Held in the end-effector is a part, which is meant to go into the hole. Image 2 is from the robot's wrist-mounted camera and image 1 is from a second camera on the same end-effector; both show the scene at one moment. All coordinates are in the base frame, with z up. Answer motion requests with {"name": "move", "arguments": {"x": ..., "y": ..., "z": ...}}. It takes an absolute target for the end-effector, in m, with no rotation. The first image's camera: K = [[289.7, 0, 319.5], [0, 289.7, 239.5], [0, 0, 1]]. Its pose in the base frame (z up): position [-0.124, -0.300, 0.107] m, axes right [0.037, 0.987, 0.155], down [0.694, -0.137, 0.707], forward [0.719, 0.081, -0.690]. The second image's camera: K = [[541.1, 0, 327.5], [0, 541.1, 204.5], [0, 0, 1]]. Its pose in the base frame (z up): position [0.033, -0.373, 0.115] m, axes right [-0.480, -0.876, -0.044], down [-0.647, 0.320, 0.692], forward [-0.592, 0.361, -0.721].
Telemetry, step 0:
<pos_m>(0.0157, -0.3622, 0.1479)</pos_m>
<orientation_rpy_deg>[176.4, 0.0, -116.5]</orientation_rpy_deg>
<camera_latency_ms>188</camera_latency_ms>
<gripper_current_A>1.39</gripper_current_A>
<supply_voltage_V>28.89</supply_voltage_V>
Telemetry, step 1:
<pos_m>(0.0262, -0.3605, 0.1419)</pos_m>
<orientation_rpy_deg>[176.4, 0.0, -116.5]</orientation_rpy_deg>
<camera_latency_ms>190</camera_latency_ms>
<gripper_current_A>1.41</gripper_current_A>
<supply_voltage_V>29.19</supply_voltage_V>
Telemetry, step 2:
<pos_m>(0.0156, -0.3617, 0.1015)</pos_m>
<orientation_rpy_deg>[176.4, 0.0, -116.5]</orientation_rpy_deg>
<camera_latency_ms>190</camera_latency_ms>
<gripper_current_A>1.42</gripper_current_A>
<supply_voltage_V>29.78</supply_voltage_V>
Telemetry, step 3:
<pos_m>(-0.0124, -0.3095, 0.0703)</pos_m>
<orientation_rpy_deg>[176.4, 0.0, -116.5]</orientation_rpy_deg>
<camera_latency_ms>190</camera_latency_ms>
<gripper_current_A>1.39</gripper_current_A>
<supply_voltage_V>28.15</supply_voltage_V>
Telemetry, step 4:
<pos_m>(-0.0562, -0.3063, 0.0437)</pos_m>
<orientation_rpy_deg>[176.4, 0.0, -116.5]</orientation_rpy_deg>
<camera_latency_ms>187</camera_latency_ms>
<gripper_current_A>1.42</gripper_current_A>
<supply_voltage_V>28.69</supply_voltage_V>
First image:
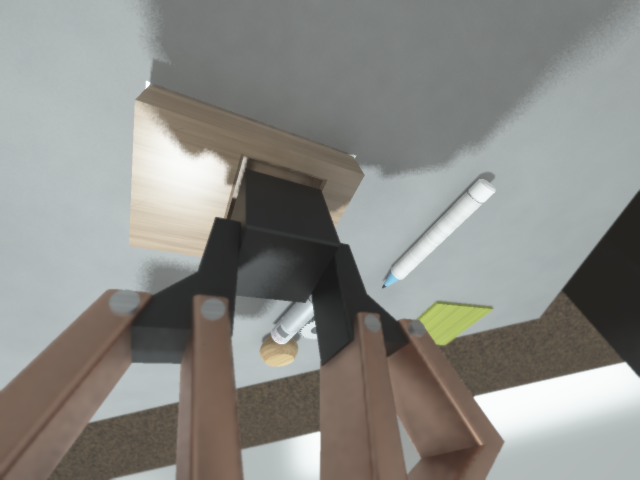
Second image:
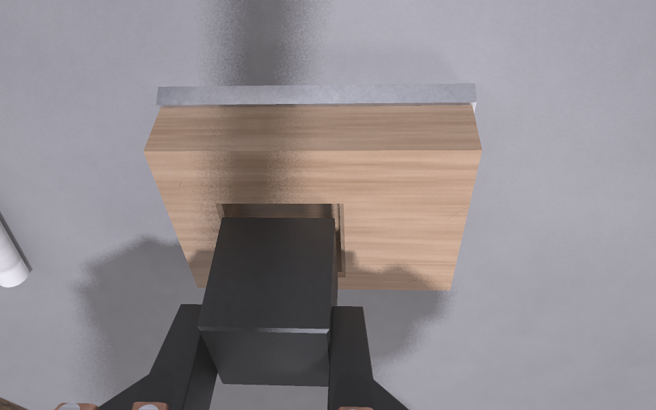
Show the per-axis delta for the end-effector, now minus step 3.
(-0.0438, 0.0032, -0.0266)
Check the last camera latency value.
187 ms
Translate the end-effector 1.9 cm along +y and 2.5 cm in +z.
{"name": "move", "arguments": {"x": -0.0562, "y": -0.2873, "z": 0.0687}}
